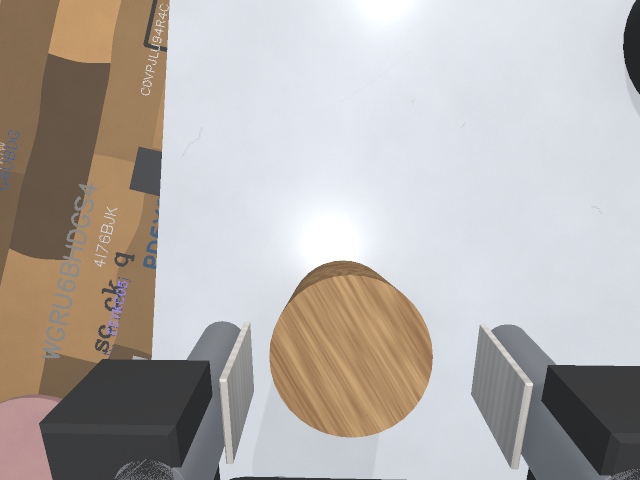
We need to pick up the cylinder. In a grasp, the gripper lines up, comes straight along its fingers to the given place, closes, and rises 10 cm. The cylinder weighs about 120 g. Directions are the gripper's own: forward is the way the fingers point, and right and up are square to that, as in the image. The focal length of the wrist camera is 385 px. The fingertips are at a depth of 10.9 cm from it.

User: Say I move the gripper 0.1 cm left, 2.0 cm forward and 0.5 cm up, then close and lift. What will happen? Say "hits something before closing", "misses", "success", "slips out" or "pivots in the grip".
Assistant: misses

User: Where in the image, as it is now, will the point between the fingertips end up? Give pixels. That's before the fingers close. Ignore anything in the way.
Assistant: (356, 310)
